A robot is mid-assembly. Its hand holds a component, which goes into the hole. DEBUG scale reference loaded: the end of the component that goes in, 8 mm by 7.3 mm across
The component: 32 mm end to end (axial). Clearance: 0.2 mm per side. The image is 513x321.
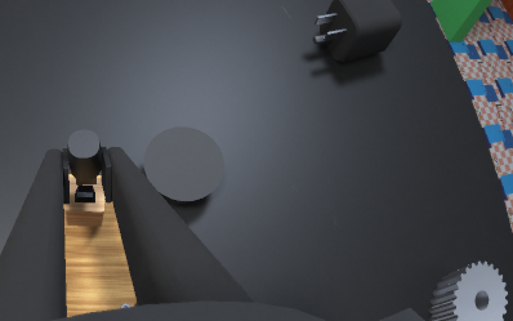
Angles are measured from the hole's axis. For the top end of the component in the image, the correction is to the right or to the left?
right
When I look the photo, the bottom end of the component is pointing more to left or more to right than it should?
right
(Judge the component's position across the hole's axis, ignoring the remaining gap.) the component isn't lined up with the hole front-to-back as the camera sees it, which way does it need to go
forward, toward the camera
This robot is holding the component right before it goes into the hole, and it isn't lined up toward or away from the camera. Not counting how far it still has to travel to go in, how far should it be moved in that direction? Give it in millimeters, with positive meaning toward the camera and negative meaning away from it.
+3.6 mm
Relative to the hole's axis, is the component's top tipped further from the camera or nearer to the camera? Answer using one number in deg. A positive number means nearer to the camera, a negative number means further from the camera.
+1
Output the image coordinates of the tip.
x=86, y=176
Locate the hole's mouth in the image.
x=85, y=194
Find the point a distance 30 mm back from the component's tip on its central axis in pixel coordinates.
x=84, y=146
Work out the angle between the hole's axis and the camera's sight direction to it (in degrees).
19°
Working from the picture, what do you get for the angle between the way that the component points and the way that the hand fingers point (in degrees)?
44°
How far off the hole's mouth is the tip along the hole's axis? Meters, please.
0.0111 m
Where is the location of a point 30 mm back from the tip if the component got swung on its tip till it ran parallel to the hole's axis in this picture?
x=87, y=145
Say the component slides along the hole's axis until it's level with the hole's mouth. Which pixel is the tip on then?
x=85, y=186
